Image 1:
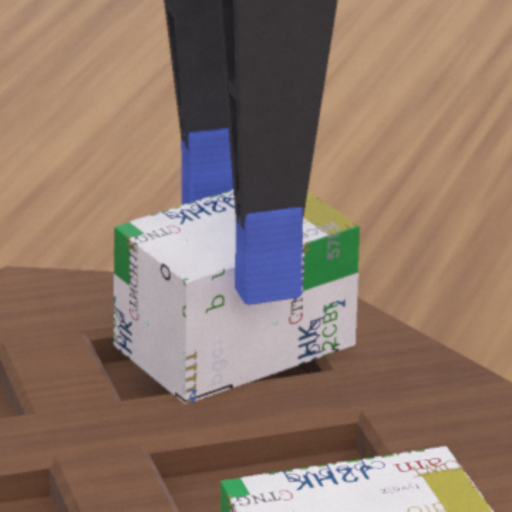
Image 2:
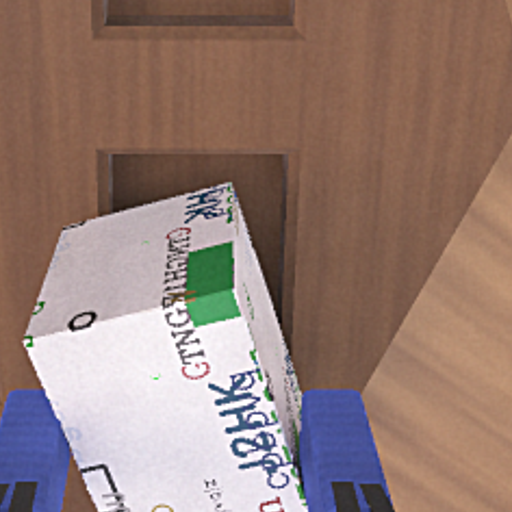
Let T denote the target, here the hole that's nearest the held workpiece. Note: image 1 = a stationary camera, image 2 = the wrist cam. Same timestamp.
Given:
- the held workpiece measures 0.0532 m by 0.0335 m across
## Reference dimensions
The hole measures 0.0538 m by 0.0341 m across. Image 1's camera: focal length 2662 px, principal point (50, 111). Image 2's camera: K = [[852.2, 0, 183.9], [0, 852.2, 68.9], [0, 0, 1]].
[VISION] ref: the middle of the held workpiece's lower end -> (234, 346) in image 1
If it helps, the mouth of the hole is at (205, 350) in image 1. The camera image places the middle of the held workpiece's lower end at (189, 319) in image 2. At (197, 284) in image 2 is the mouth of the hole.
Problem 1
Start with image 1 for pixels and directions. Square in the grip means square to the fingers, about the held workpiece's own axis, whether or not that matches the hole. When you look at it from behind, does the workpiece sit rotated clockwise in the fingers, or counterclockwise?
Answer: counterclockwise
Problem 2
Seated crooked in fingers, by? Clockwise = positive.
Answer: -18°
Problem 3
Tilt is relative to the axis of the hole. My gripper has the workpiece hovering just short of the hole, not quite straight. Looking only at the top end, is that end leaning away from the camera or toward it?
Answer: Toward the camera.
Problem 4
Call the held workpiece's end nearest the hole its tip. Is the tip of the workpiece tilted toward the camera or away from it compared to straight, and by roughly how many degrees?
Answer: Away from the camera, 2°
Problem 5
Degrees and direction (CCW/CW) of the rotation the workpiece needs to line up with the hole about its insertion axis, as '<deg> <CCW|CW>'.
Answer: 18 CW
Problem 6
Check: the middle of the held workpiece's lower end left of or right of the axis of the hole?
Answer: right
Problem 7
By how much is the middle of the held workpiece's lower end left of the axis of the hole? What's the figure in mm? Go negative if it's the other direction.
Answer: -7.6
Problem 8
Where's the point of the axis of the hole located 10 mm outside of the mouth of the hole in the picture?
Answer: (205, 316)
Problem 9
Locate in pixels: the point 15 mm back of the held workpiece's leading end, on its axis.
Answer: (235, 296)
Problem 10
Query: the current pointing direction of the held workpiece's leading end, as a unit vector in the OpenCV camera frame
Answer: [0.01, 0.90, 0.45]
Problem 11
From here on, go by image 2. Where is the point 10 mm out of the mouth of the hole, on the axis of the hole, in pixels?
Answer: (198, 314)
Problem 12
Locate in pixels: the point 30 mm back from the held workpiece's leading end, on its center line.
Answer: (182, 428)
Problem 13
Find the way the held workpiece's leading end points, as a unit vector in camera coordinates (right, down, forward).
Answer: [0.04, -0.32, 0.95]
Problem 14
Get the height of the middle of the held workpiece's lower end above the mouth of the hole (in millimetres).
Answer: 1.1 mm
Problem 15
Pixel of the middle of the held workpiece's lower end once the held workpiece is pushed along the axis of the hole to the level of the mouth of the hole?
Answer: (188, 316)
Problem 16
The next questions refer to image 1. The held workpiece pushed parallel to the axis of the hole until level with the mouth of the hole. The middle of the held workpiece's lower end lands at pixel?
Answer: (234, 349)
